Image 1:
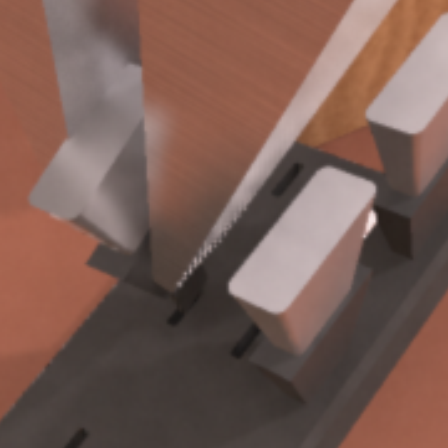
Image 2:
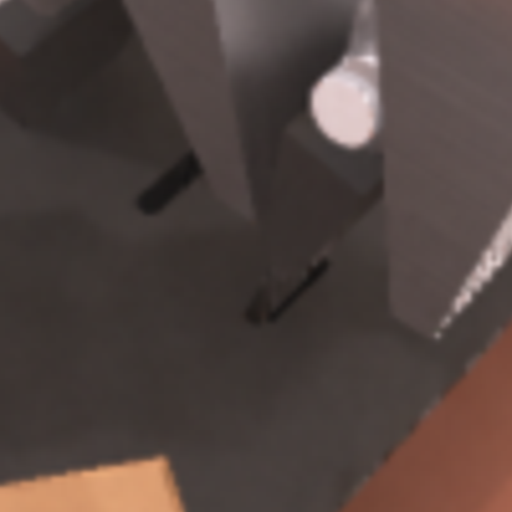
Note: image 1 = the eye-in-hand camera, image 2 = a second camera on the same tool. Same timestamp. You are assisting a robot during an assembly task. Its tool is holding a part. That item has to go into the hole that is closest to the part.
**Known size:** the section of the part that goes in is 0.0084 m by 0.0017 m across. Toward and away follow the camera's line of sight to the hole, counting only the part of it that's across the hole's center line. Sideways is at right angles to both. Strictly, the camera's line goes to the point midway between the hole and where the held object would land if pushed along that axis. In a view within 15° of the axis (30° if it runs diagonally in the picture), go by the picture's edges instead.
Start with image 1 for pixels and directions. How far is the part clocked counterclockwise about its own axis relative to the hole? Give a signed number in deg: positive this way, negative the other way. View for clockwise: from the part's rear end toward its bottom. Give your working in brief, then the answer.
Across its bottom, its midline runs from (182, 311) to (205, 275)
Matched to the hole, that would run from (182, 311) to (206, 275)
So it's rolled about 2° counterclockwise
Answer: 2
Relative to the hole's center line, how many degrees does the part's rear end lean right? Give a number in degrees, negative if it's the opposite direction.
-8
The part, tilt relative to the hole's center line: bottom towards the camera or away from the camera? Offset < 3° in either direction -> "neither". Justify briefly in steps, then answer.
If it were straight, the part would be seen about 38° from end-on
It's seen about 33° from end-on
Its rear end leans 38 - 33 = 5° towards the camera, so its bottom points away from the camera
Answer: Away
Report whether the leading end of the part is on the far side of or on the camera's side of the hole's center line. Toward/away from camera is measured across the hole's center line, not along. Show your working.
Image 1: bottom at (194, 293), hole at (185, 306)
Image 2: bottom at (274, 297), hole at (292, 285)
Let g be the gap along the axis, d the offset away from image 1's camera, and s the offset to the right in image 1
s ≈ 2.2 mm
In image 1 it looks 1.7 mm out along the axis: 0.61 g + 0.79 d - 0.01 s = 1.7
In image 2 it looks -1.6 mm out along the axis: 0.55 g - 0.69 d - 0.48 s = -1.6
Solving: g = 0.9 mm, d = 1.5 mm
Answer: Far side
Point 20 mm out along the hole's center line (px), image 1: (160, 233)
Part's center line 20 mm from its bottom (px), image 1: (157, 234)
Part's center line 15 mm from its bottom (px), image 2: (340, 189)
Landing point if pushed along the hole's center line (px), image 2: (271, 301)
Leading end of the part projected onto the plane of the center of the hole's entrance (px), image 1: (195, 296)
